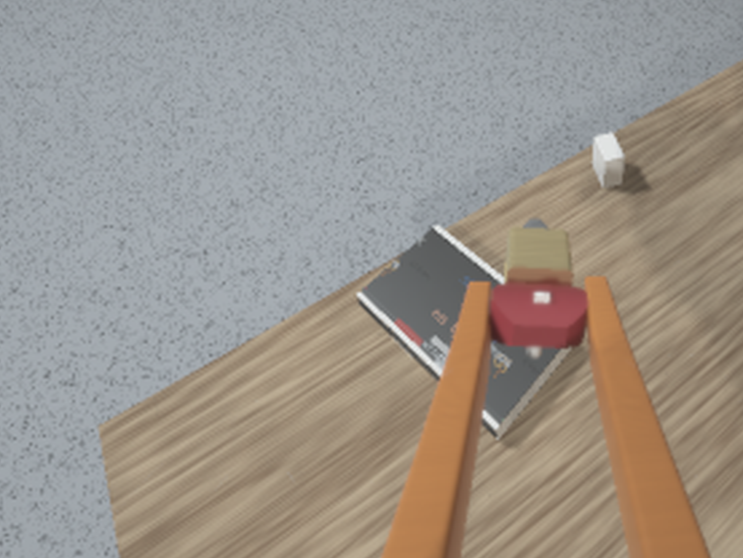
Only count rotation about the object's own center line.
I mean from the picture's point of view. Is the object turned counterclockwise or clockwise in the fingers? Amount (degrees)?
clockwise, 7.2°
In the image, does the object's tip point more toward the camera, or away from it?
away
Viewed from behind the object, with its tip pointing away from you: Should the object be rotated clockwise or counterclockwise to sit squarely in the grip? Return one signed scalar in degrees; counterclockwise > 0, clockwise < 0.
7.2
